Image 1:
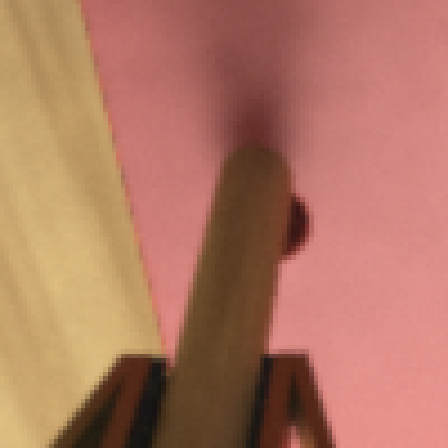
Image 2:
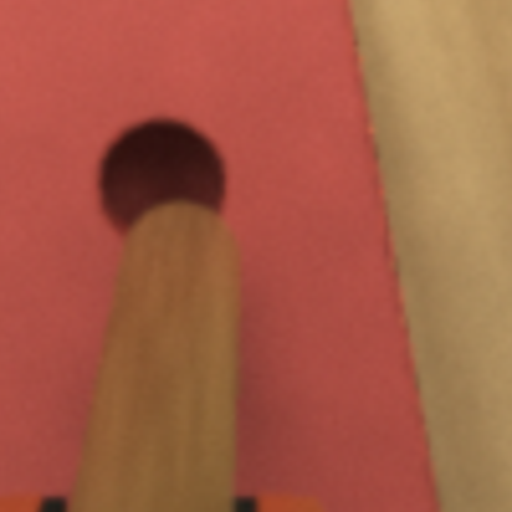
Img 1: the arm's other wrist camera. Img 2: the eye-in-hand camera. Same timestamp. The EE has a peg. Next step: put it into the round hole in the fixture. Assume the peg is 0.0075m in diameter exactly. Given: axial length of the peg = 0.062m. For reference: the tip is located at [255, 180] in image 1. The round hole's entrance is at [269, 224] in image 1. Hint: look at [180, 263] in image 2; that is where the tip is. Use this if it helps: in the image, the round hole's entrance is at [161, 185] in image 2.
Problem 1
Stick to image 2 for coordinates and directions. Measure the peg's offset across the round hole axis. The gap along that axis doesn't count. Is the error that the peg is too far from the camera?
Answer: Yes
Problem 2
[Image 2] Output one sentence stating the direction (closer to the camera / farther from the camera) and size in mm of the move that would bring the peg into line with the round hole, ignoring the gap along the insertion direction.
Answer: Move it 4 mm closer to the camera.
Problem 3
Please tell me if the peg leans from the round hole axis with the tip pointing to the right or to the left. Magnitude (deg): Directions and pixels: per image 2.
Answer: 0°
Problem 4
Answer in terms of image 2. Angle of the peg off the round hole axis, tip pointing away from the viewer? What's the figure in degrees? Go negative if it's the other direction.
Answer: 0
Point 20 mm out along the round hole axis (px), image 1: [254, 316]
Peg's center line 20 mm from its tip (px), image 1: [238, 269]
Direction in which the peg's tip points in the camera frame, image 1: [-0.02, -0.27, 0.96]
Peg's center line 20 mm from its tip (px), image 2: [167, 375]
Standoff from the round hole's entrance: 0 mm
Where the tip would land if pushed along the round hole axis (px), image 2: [180, 262]
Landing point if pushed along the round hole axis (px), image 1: [255, 180]
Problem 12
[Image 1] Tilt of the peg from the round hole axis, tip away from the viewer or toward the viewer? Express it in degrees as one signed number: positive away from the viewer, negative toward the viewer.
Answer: 0
